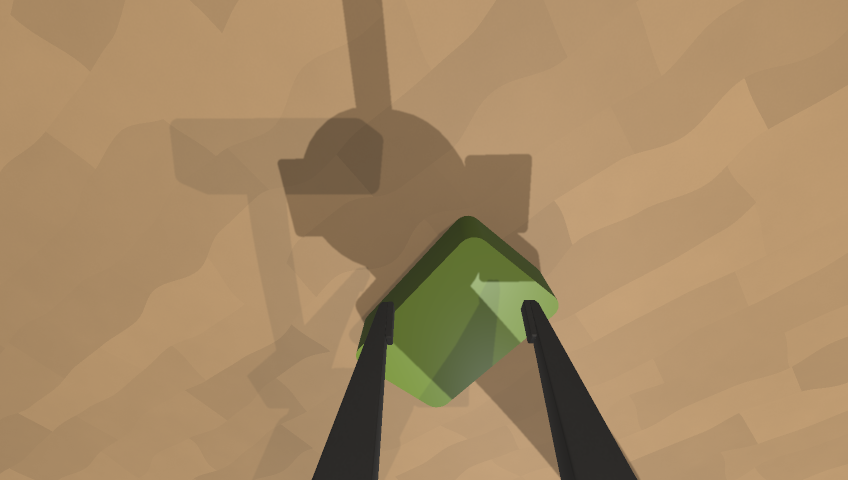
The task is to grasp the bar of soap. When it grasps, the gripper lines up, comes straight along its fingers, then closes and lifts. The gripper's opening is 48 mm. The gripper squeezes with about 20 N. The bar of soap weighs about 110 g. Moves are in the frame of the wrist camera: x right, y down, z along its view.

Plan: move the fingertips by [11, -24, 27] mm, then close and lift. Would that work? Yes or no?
No

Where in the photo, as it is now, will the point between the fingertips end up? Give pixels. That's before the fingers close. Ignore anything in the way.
[475, 241]

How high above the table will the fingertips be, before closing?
19 mm
